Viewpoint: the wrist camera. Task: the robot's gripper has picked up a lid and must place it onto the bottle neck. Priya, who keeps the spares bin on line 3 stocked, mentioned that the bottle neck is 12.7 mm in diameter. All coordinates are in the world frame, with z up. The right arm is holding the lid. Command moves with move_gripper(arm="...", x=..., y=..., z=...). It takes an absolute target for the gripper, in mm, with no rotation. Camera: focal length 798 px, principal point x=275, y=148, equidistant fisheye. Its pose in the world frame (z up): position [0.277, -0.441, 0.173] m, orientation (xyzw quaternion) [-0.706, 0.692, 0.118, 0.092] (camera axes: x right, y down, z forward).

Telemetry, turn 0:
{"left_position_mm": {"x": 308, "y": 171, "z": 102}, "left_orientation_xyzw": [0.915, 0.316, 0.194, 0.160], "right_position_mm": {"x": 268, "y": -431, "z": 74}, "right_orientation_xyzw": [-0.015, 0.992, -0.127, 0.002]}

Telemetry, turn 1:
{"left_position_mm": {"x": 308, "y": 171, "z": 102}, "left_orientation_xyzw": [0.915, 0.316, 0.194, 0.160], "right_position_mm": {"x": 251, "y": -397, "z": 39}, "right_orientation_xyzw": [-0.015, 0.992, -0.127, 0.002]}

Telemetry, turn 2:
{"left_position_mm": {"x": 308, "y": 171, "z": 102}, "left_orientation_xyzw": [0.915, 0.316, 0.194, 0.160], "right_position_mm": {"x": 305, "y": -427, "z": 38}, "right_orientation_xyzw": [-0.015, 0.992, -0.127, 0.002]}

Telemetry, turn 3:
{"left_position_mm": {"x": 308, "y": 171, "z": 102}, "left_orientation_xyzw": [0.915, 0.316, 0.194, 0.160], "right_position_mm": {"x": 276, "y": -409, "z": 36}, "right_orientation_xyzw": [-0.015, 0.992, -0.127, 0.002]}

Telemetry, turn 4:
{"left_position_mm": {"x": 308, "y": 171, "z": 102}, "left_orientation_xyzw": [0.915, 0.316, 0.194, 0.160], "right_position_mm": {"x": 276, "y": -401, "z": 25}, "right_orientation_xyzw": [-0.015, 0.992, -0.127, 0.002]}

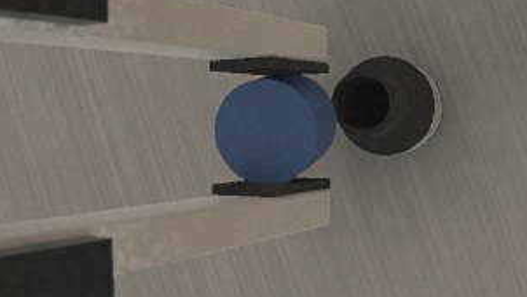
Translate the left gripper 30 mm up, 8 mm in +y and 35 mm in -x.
move_gripper(arm="left", x=273, y=179, z=132)
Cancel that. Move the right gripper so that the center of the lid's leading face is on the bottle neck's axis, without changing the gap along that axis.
move_gripper(arm="right", x=280, y=-415, z=25)
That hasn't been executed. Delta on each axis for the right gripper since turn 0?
{"x": 8, "y": 30, "z": -49}
